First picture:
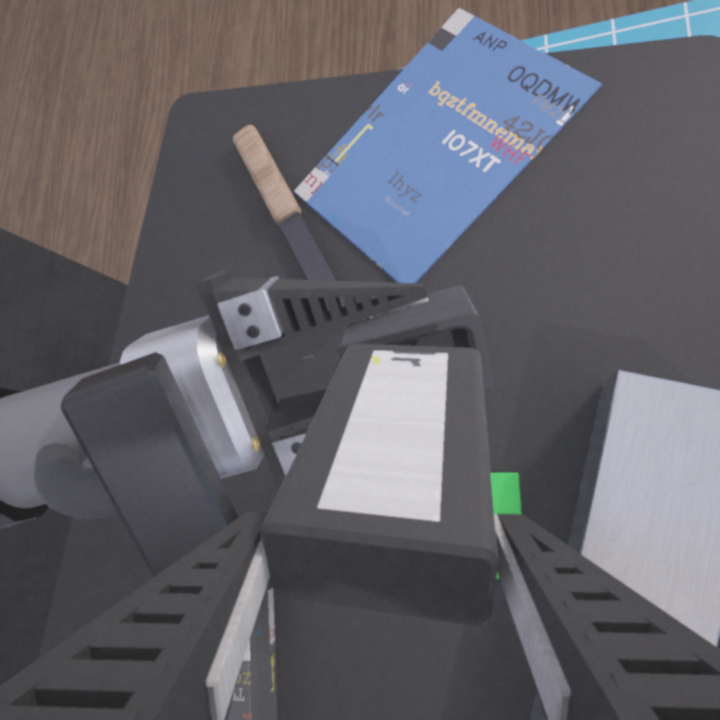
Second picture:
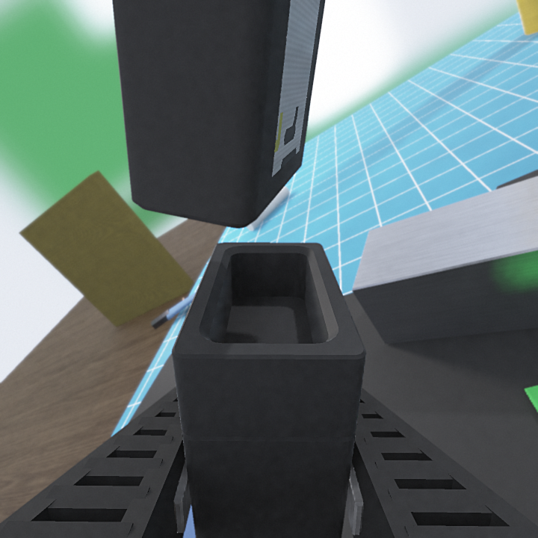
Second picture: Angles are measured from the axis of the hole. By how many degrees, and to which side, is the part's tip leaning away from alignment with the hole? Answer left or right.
5 degrees, left

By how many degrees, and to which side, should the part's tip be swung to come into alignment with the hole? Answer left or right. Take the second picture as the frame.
5 degrees, right

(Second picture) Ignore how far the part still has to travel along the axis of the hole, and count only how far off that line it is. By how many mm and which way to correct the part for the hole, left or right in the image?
5.8 mm right

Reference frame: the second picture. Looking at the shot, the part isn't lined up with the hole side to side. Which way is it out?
Left

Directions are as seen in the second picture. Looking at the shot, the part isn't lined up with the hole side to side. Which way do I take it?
Right

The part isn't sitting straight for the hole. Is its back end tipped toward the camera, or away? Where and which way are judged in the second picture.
Toward

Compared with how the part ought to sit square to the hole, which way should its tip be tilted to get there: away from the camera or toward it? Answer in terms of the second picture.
Toward it

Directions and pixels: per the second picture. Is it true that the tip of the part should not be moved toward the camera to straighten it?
No
